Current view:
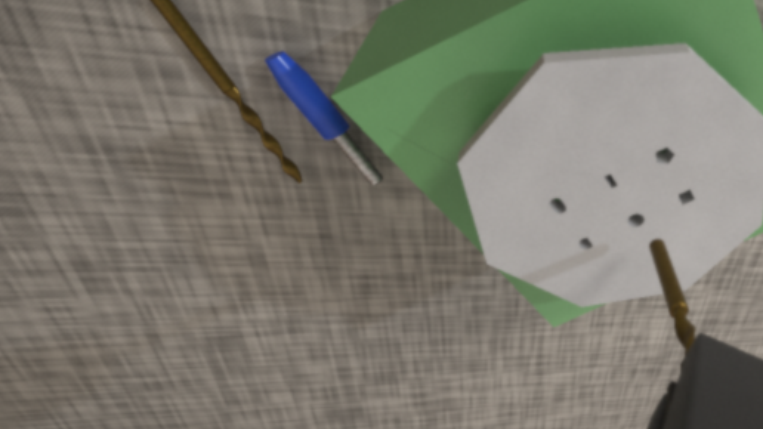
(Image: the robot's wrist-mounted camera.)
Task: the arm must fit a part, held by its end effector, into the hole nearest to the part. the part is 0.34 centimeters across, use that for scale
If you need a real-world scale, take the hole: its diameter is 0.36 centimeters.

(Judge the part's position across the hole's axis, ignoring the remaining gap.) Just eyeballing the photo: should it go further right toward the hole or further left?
It should go further left.
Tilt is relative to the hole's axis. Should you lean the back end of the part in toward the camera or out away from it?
away
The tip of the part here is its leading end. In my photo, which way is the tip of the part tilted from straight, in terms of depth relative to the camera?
Away from the camera
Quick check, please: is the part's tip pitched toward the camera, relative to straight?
No
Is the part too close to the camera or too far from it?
Too far
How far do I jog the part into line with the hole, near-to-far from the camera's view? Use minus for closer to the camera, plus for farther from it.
-1.9 mm
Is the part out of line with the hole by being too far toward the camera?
No
